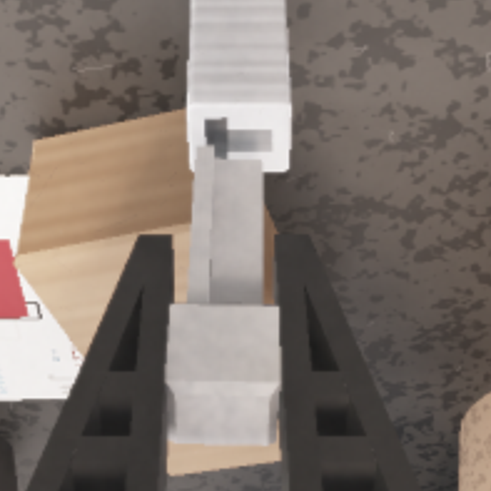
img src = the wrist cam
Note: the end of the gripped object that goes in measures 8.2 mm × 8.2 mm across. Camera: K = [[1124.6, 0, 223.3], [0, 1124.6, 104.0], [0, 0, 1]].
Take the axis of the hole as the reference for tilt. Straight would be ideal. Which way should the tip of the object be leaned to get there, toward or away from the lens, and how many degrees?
Toward the lens, 2.0°

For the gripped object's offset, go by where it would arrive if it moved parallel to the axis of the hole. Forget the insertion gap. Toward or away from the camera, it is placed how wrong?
Too much toward the camera

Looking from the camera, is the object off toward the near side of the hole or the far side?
Near side

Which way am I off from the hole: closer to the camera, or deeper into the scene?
Closer to the camera.

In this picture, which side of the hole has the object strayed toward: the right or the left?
It has strayed toward the left.
